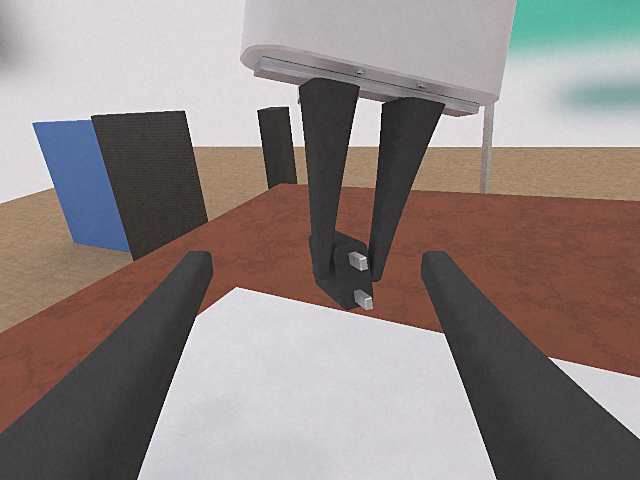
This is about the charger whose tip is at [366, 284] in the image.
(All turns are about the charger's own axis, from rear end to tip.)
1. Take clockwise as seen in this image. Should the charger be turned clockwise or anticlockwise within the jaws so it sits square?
clockwise
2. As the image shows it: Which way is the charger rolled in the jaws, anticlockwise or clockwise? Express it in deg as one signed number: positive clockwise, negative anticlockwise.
-16.6
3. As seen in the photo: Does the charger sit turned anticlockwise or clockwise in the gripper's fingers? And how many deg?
16.6° anticlockwise
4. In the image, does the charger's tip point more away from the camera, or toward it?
toward
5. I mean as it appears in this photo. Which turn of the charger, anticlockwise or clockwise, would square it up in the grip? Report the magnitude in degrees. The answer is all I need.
16.6° clockwise
